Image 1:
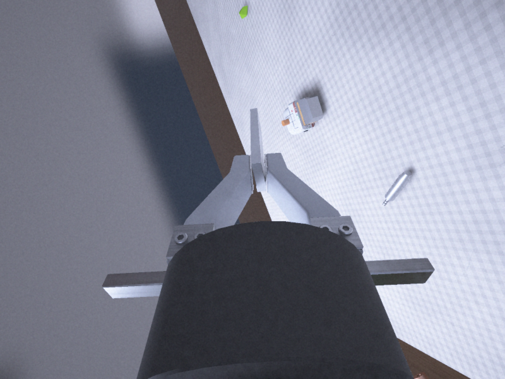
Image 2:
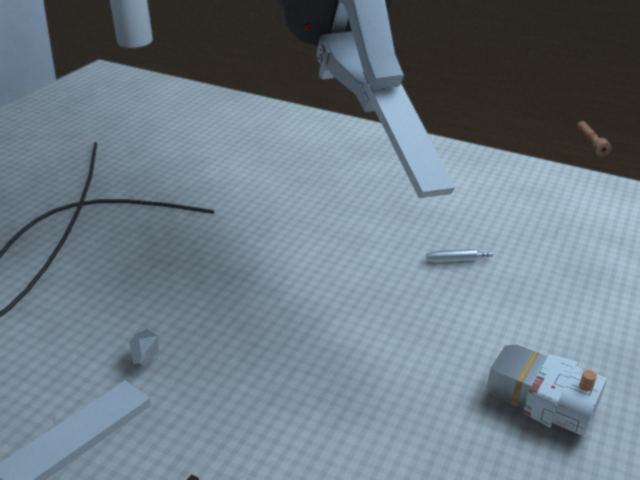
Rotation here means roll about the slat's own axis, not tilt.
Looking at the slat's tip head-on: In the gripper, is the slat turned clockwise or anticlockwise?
clockwise
